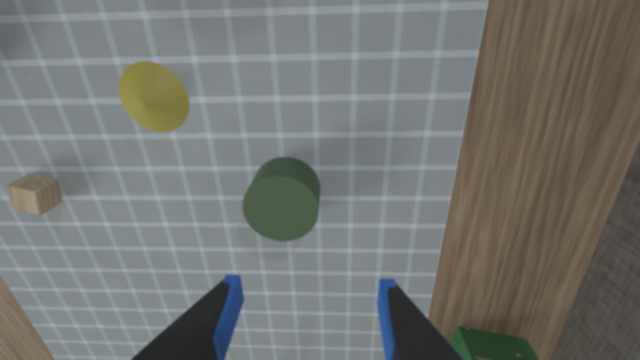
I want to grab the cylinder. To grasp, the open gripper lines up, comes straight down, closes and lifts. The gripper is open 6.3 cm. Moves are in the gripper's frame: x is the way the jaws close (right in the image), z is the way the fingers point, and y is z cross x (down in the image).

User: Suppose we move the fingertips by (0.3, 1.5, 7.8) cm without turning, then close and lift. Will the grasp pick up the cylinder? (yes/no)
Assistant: no

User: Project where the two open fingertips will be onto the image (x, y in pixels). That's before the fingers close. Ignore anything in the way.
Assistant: (278, 219) and (367, 221)
